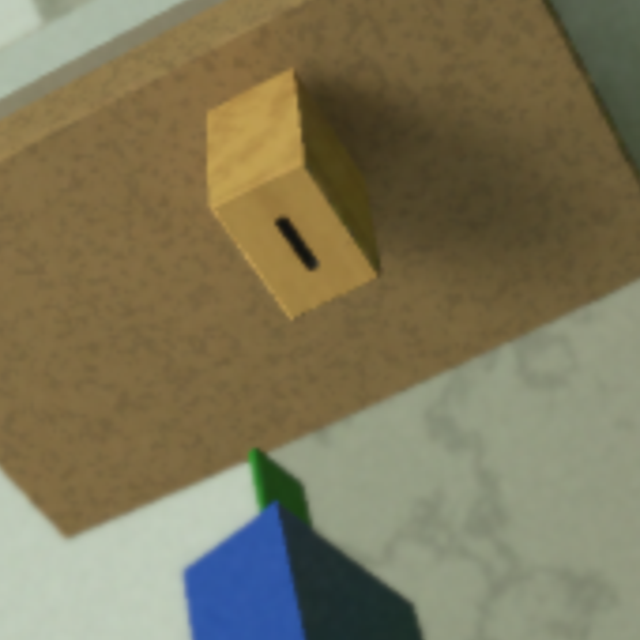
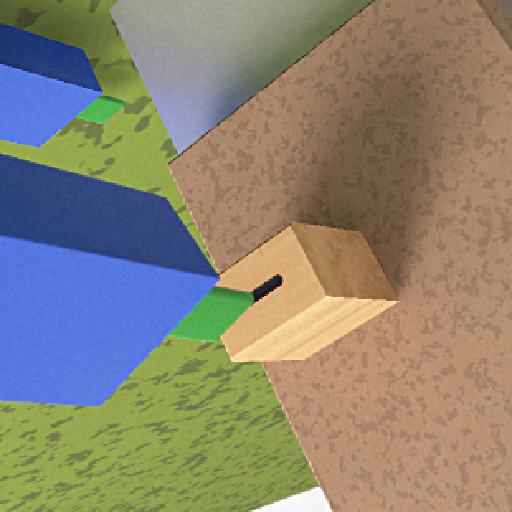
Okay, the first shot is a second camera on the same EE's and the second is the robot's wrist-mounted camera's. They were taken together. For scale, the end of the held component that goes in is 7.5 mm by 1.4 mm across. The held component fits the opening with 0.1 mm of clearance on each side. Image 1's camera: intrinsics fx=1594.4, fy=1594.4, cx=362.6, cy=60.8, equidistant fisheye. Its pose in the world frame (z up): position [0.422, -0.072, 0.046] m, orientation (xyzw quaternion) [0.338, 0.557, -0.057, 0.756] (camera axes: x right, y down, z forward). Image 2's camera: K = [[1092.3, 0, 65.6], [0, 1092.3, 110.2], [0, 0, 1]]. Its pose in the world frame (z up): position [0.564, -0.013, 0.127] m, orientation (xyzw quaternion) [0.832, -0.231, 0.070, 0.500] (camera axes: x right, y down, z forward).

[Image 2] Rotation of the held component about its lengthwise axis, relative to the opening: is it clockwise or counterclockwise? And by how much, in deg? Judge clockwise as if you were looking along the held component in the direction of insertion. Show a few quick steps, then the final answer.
Across its tip, its midline runs from [210, 339] to [253, 294]
Matched to the opening, that would run from [207, 333] to [256, 300]
So it's rolled about 12° counterclockwise
=> 12° counterclockwise

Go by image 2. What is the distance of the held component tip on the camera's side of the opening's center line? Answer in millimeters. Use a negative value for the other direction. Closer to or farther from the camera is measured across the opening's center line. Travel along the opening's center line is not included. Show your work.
Image 2: tip at [231, 317], opening at [260, 292]
Image 1: tip at [275, 469], opening at [297, 243]
Let g be the gap along the axis, d the offset away from image 2's camera, and s the offset downward in image 2
s ≈ 3.1 mm
In image 2 it looks 3.0 mm out along the axis: 0.54 g + 0.84 d - 0.02 s = 3.0
In image 1 it looks 21.3 mm out along the axis: 0.58 g - 0.81 d - 0.1 s = 21.3
Solving: g = 22.3 mm, d = -10.7 mm
=> 10.7

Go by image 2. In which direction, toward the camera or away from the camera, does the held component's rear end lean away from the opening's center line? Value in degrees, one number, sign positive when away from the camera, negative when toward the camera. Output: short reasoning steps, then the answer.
If it were straight, the held component would be seen about 34° from end-on
It's seen about 37° from end-on
Its rear end leans 37 - 34 = 3° away from the camera, so its tip points toward the camera
=> 3

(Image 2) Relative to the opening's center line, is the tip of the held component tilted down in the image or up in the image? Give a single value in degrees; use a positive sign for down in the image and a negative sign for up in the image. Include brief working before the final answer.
Tip at [231, 317]
30 mm back along its center line: [32, 285]
If it were straight, that would be at [41, 312]
The difference has a component of 26.1 px up in the image
At about 11.33 px/mm, that's 26.1 / 11.33 = 2.3 mm
Its rear end leans asin(2.3 / 30) = 4° that way, so its tip points down in the image
=> 4
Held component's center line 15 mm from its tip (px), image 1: [298, 577]
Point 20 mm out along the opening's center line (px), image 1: [310, 367]
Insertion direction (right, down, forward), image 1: [-0.10, -0.48, 0.87]
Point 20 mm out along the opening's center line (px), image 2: [167, 287]
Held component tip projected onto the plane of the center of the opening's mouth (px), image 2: [333, 320]
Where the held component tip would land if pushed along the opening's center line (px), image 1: [264, 325]
